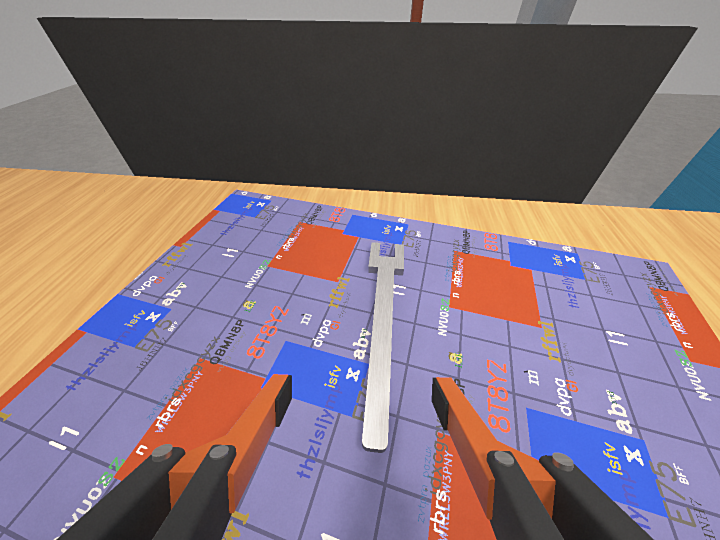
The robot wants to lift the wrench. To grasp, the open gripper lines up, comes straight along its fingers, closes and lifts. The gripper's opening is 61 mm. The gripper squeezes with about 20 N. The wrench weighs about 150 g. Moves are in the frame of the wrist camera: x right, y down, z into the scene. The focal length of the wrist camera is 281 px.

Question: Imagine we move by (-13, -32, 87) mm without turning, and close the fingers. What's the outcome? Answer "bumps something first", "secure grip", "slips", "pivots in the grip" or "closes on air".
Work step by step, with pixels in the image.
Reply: Open fingertips: (303, 295) and (384, 296)
Their height above the table: 11 mm
Way in: a finger hits the wrench at (392, 304).
Answer: bumps something first

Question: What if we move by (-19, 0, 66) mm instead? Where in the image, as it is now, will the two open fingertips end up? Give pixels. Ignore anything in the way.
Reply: (287, 346) and (378, 347)

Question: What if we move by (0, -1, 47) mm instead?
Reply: (310, 353) and (411, 355)

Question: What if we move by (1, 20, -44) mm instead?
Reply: (258, 522) and (475, 528)

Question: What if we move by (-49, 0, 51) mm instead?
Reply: (233, 352) and (331, 354)

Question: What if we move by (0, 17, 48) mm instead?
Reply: (311, 382) and (411, 383)

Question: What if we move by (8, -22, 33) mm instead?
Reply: (320, 322) and (430, 324)
